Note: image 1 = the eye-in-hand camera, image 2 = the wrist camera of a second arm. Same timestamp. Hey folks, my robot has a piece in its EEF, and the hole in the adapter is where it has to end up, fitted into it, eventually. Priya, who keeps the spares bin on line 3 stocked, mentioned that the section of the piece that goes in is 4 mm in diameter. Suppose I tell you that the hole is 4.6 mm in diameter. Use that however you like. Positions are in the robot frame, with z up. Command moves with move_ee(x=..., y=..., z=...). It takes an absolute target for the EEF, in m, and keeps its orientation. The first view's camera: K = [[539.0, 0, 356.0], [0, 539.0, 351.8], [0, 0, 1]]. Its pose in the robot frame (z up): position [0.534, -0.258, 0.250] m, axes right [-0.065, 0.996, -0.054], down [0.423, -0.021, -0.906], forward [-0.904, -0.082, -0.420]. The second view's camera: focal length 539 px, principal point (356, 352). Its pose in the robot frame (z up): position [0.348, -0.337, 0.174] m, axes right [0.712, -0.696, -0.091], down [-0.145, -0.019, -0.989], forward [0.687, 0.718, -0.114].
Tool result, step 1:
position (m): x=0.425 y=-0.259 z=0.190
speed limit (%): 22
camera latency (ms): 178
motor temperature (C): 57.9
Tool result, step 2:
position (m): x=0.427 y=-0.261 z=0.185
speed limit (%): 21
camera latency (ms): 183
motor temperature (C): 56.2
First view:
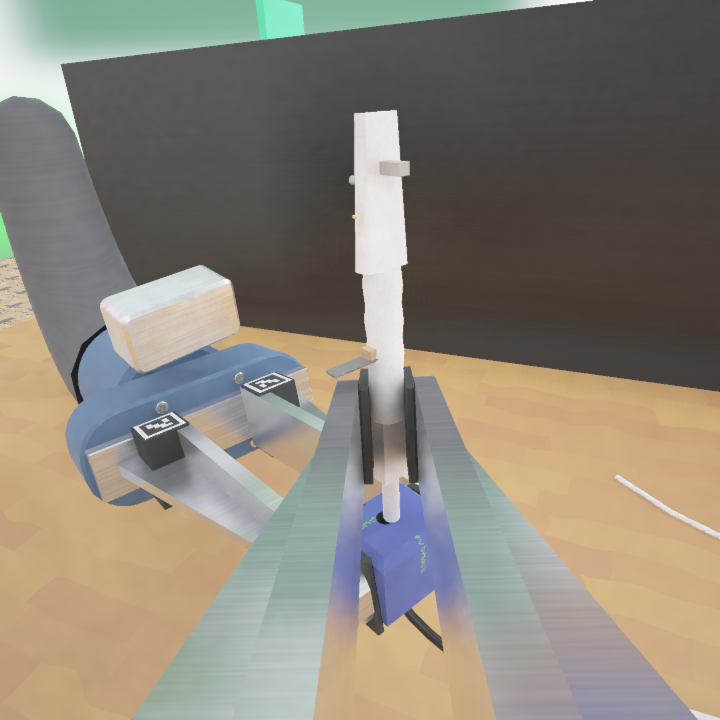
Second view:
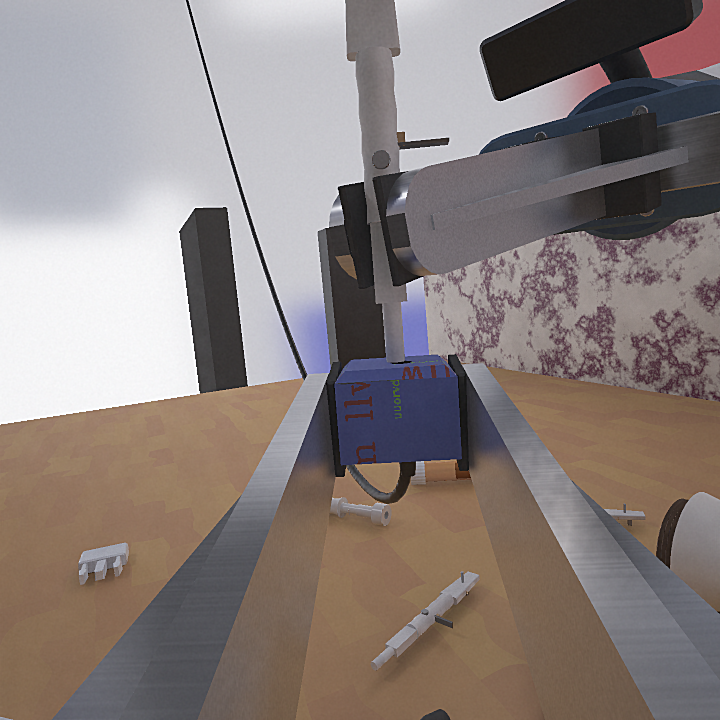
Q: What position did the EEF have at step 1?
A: x=0.425 y=-0.259 z=0.190

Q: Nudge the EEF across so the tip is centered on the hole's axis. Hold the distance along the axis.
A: move_ee(x=0.427, y=-0.263, z=0.185)

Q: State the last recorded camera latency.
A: 183 ms
